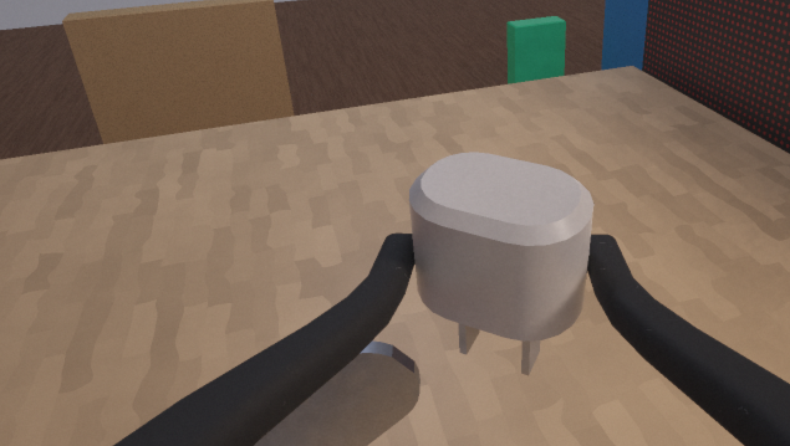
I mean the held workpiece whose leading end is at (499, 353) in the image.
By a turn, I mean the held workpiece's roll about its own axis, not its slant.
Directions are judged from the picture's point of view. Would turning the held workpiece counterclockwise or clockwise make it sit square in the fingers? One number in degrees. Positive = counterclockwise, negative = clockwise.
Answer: +22.0
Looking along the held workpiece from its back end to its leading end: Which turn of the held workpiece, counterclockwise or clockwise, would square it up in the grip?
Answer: counterclockwise
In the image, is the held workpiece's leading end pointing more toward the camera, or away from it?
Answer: away
